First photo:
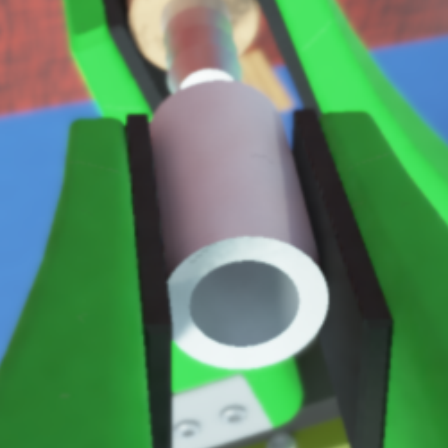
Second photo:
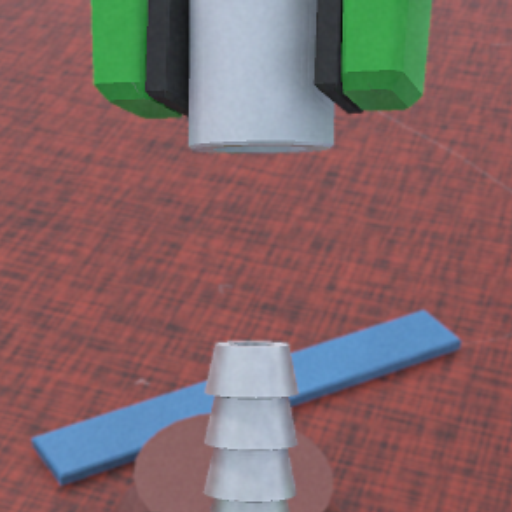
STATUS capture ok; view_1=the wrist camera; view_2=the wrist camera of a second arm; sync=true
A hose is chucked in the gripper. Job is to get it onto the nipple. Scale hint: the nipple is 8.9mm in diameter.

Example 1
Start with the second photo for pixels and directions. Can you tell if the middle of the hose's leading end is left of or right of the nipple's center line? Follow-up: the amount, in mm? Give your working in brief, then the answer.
Leading end at x=260, y=149, nipple at x=252, y=344
Gap along the axis ≈ 18.6 mm
Pushed straight on, it lands at x=258, y=339
Its miss has a component of 6.0 px right
Scale that way ≈ 10.36 px/mm
Offset = 6.0 / 10.36 = 0.6 mm
Answer: right, 0.6 mm
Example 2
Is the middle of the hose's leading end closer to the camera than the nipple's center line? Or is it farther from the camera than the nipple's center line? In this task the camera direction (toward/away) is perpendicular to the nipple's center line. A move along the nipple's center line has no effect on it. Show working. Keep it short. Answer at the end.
The second photo: leading end at x=260, y=149, nipple at x=252, y=344
The first photo: leading end at x=215, y=137, nipple at x=208, y=96
Let g be the gap along the axis, d the offset away from the second photo's camera, and s the offset to the right in the second photo
s ≈ 0.6 mm
In the second photo it looks 19.0 mm out along the axis: 1.0 g + 0.08 d = 19.0
In the first photo it looks 4.2 mm out along the axis: 0.51 g - 0.85 d - 0.09 s = 4.2
Solving: g = 18.5 mm, d = 6.1 mm
Answer: farther
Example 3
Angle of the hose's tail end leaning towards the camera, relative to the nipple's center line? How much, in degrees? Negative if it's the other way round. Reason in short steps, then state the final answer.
If it were straight, the hose would be seen about 94° from end-on
It's seen about 94° from end-on
Its tail end leans 94 - 94 = 0°
Answer: 0
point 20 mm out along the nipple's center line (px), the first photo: x=226, y=195
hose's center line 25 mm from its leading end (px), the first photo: x=242, y=293
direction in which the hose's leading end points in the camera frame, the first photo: [0.00, -0.48, 0.88]
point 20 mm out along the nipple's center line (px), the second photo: x=254, y=129
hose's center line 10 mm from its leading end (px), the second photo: x=261, y=43
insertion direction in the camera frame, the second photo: [0.00, 0.99, 0.13]
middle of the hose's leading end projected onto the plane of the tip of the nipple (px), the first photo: x=200, y=50
